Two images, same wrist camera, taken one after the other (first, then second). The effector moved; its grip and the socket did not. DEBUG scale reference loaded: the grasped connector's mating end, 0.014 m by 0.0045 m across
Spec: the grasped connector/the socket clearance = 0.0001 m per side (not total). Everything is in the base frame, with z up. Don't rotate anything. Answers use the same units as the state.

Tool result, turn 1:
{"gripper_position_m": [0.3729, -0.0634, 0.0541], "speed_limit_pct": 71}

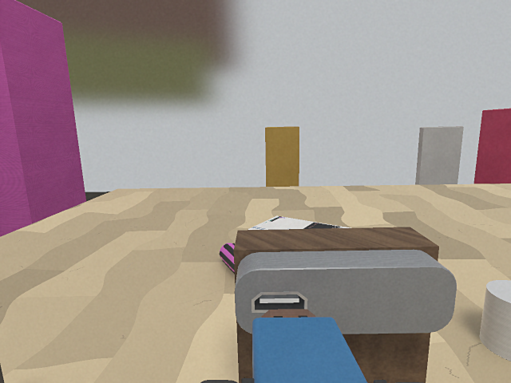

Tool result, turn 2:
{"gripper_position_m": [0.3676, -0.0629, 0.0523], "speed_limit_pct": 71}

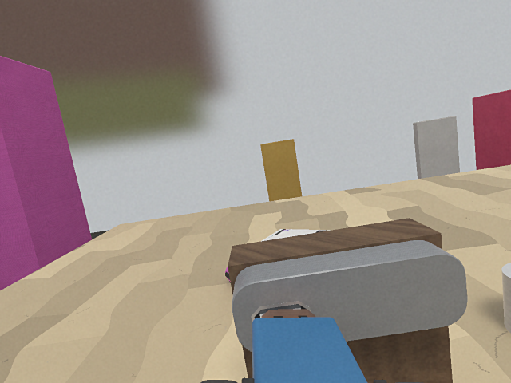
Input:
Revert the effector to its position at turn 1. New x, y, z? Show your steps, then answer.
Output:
Now at [0.3676, -0.0629, 0.0523]
Move by [0.0053, -0.0005, 0.0018]
x: 0.3676 + 0.0053 = 0.3729
y: -0.0629 - 0.0005 = -0.0634
z: 0.0523 + 0.0018 = 0.0541
Final answer: [0.3729, -0.0634, 0.0541]
